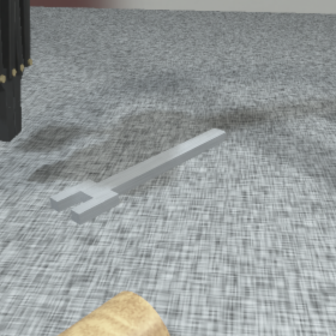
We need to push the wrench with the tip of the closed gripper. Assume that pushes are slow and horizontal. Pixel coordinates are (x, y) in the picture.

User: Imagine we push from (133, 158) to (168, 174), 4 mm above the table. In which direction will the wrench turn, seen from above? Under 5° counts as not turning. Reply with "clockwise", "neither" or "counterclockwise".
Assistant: clockwise
